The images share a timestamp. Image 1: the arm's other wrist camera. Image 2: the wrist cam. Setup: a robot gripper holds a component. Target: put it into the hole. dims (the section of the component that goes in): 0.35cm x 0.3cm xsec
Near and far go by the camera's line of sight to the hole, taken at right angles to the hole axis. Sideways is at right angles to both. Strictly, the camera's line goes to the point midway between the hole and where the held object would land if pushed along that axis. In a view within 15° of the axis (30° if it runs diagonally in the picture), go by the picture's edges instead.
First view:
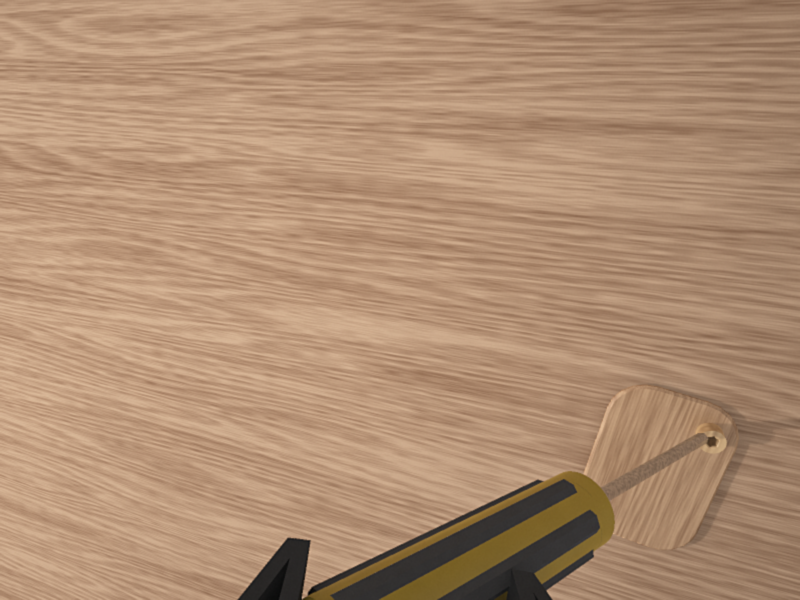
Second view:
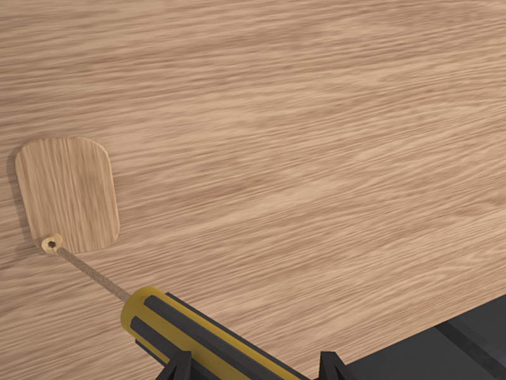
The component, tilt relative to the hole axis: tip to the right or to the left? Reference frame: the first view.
right

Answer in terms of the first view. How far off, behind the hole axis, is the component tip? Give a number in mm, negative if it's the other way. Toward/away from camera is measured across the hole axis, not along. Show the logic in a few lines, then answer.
The first view: tip at (702, 437), hole at (712, 442)
The second view: tip at (60, 250), hole at (51, 245)
Let g be the gap along the axis, d the offset away from the first view's camera, and s the offset to the right in the first view
s ≈ -2.1 mm
In the first view it looks -1.7 mm out along the axis: 0.5 g + 0.87 d + 0.01 s = -1.7
In the second view it looks 1.4 mm out along the axis: 0.48 g - 0.4 d + 0.78 s = 1.4
Solving: g = 3.2 mm, d = -3.8 mm
=> -3.8

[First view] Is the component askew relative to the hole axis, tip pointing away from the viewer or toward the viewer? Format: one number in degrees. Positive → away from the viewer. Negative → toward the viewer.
+19

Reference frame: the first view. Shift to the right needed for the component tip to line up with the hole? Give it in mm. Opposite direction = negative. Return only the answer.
+2.1

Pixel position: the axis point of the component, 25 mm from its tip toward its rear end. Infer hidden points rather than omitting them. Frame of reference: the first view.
(663, 460)

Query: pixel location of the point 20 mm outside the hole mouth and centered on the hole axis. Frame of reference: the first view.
(725, 479)

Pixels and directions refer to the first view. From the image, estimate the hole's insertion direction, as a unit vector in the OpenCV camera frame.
[0.34, -0.27, 0.90]

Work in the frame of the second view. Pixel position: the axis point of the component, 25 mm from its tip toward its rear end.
(86, 269)

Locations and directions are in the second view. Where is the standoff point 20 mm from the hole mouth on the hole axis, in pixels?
(42, 267)

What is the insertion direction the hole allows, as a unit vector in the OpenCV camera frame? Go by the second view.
[-0.34, -0.32, 0.89]

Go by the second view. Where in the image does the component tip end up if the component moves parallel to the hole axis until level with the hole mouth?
(61, 247)

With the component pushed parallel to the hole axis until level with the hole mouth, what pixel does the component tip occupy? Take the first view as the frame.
(700, 432)

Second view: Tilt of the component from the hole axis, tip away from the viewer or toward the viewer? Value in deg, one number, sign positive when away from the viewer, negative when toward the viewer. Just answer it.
+16

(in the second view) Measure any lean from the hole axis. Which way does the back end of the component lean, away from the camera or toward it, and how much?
Toward the camera, 16 degrees.
